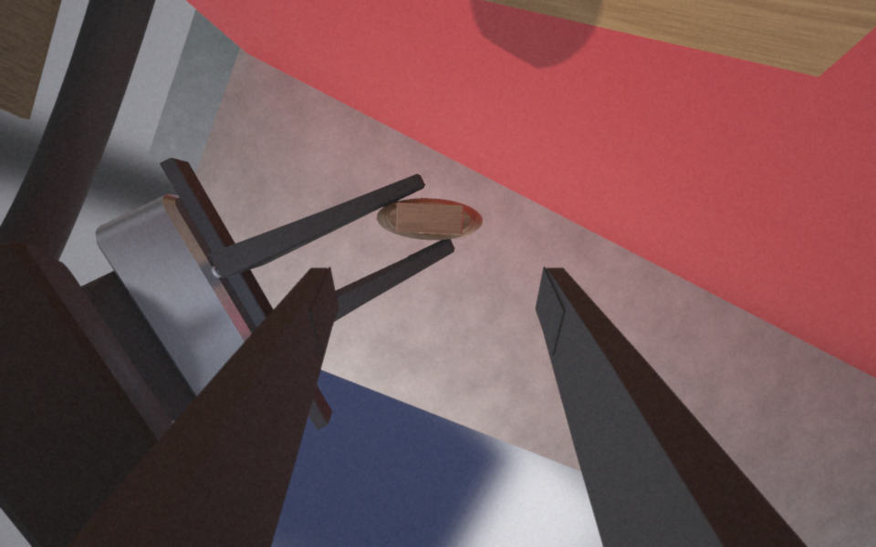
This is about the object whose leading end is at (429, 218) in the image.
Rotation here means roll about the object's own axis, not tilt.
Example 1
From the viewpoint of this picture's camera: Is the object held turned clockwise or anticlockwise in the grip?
clockwise
